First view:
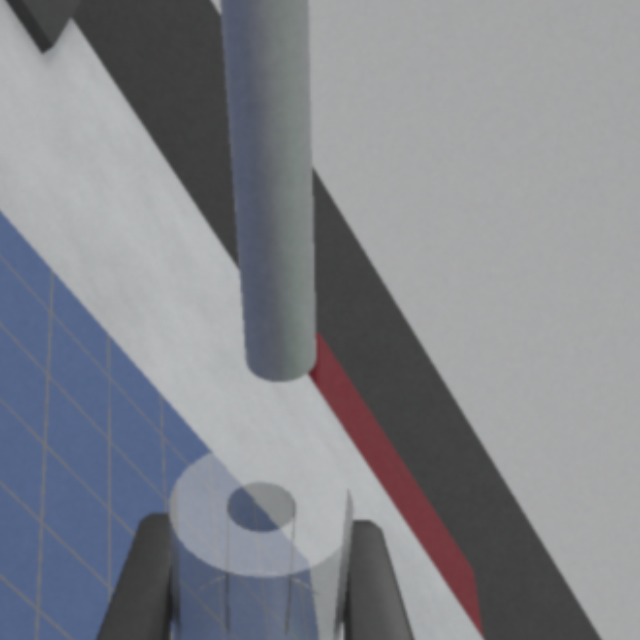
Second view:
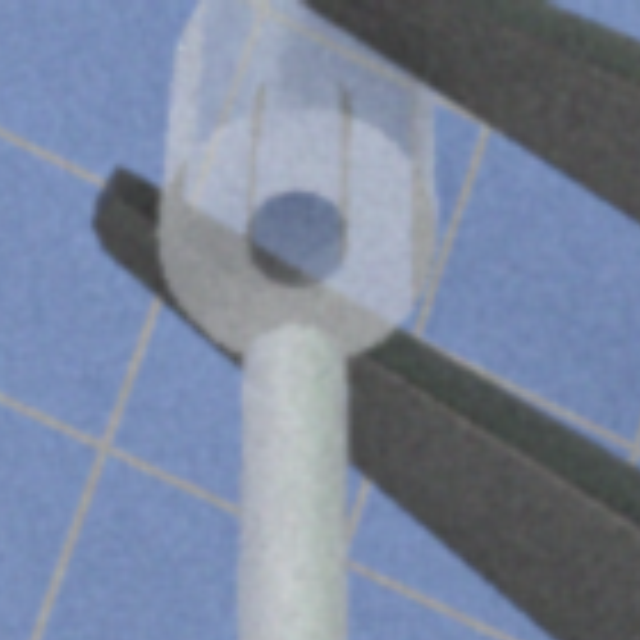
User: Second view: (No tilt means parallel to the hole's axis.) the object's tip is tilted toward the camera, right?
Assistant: yes
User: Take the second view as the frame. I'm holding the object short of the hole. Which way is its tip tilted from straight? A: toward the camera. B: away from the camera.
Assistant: A
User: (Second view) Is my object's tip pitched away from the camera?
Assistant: No.
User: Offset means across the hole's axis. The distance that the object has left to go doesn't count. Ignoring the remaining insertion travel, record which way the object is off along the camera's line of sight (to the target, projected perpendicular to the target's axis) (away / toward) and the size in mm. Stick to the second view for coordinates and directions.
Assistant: Toward, 1.4 mm
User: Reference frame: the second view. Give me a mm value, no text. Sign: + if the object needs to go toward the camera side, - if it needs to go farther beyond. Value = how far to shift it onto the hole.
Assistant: -1.4
